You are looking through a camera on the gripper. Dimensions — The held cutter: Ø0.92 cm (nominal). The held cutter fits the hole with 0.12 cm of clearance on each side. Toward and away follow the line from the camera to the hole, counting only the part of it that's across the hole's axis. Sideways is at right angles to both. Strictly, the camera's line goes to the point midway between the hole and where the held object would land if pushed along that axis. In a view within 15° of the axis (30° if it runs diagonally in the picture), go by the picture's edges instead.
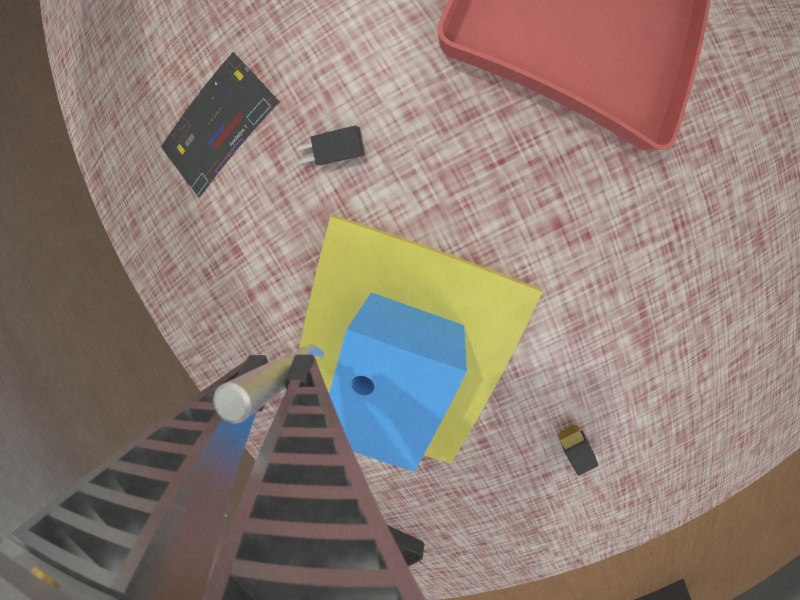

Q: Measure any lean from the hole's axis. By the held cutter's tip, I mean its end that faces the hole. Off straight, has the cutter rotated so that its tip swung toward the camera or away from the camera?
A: Away from the camera
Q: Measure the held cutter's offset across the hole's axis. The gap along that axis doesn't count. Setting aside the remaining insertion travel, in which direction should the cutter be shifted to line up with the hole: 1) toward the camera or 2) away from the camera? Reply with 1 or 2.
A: 2
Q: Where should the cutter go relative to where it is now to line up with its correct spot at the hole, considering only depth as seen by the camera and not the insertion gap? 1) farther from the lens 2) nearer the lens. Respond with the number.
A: 1
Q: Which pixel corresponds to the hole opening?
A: (362, 385)
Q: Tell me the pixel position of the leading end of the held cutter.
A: (316, 351)
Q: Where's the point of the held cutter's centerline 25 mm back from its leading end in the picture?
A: (303, 358)
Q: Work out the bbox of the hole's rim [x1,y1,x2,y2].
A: [351, 375, 374, 395]
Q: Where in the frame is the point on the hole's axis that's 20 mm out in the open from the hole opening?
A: (352, 409)
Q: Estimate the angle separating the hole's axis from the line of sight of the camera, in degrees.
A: 36
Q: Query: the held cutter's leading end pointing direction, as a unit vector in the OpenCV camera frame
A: [-0.03, 0.02, 1.00]
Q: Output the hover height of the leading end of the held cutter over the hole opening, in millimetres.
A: 5.2
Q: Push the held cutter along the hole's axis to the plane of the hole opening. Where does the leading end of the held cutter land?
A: (319, 346)
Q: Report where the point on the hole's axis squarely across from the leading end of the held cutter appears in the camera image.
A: (360, 391)
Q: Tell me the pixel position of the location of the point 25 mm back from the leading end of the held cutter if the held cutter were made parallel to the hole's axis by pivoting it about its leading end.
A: (295, 379)
